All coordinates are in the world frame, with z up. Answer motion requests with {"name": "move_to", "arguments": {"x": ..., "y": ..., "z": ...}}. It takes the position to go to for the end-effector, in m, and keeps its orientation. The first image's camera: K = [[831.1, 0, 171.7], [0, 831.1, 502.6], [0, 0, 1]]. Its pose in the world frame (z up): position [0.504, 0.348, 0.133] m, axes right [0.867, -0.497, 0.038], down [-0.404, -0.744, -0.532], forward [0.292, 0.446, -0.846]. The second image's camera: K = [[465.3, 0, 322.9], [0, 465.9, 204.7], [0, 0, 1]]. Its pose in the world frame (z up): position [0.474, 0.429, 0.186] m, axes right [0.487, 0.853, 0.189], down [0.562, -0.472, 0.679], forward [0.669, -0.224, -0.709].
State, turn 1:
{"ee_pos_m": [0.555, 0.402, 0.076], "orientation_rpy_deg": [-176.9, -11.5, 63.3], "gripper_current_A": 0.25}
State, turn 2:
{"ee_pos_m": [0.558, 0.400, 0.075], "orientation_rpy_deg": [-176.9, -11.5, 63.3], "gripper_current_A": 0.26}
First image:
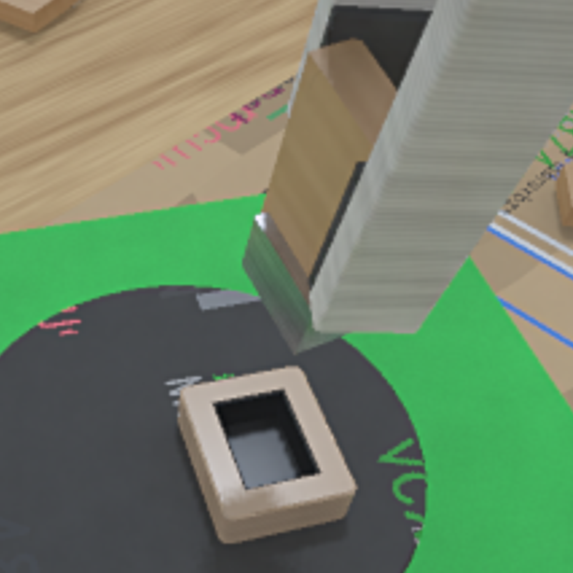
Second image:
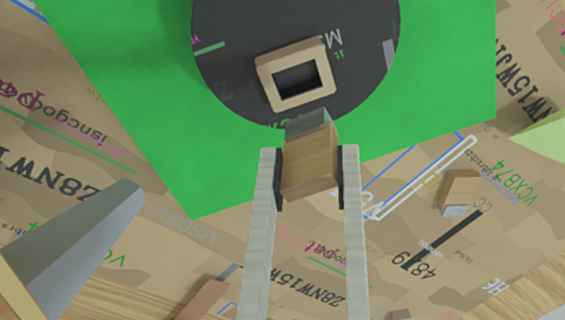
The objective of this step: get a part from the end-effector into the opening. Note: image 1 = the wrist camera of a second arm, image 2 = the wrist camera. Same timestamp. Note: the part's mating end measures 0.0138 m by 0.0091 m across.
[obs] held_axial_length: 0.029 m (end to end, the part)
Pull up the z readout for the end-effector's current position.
0.075

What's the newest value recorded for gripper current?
0.26 A

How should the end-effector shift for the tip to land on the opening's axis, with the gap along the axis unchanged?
{"name": "move_to", "arguments": {"x": 0.558, "y": 0.400, "z": 0.075}}

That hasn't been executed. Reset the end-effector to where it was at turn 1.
{"name": "move_to", "arguments": {"x": 0.555, "y": 0.402, "z": 0.076}}

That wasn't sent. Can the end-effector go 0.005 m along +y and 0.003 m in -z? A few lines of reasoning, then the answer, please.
Now at [0.558, 0.400, 0.075]
Move by [0.000, 0.005, -0.003]
x: 0.558 + 0.000 = 0.558
y: 0.400 + 0.005 = 0.405
z: 0.075 - 0.003 = 0.072
Final answer: {"name": "move_to", "arguments": {"x": 0.558, "y": 0.405, "z": 0.072}}
